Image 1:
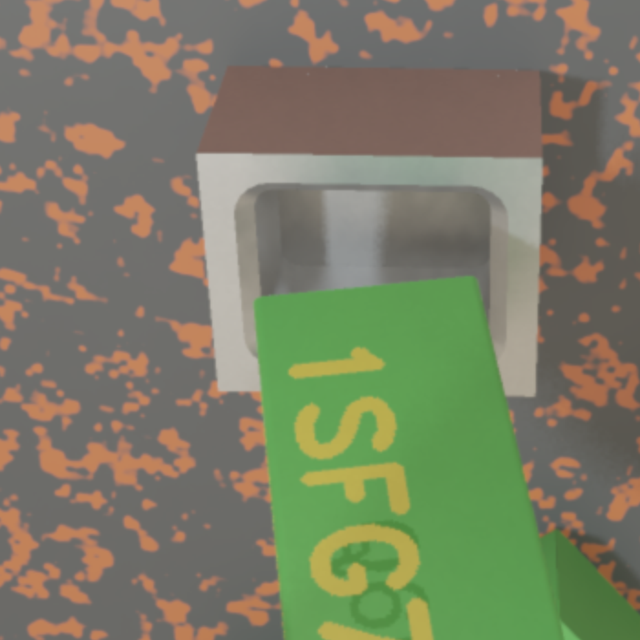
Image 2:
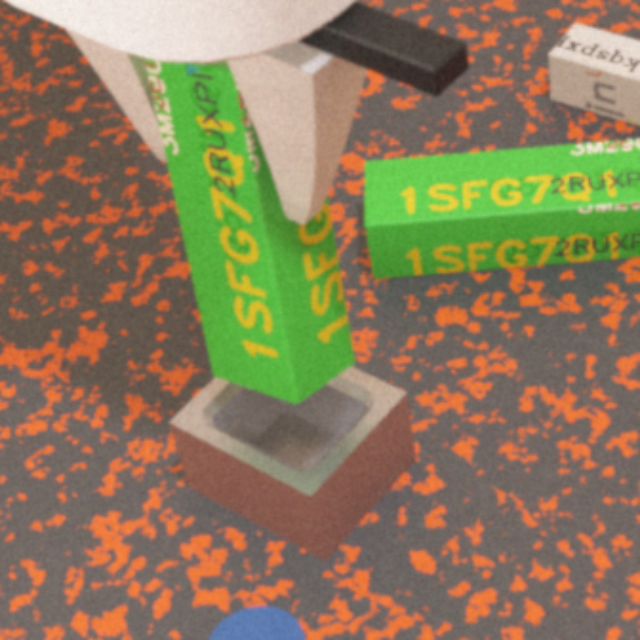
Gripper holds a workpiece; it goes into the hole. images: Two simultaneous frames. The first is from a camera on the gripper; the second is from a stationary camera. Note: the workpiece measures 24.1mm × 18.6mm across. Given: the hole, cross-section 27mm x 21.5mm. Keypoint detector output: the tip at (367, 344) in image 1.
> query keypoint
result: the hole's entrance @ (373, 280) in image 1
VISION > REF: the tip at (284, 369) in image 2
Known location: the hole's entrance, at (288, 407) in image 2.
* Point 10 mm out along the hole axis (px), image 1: (366, 330)
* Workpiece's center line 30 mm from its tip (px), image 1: (404, 573)
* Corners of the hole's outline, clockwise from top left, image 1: (250, 197), (490, 201), (488, 357), (262, 353)
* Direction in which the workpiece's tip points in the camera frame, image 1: [-0.17, -0.66, 0.73]
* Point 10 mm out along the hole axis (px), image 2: (280, 375)
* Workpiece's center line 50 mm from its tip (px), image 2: (242, 148)
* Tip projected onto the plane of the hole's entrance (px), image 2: (292, 402)
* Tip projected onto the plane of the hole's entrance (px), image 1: (374, 290)

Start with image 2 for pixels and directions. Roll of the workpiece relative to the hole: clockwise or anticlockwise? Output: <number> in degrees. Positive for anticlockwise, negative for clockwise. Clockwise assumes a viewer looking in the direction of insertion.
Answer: -0.7

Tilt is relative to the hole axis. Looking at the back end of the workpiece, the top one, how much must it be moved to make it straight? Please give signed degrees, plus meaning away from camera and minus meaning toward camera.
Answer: -16.5°

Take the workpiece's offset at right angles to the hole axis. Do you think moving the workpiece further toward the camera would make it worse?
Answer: No

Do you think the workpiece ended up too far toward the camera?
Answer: No

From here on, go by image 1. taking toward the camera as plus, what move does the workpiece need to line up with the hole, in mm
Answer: +1.5 mm

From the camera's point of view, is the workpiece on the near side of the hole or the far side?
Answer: The far side.
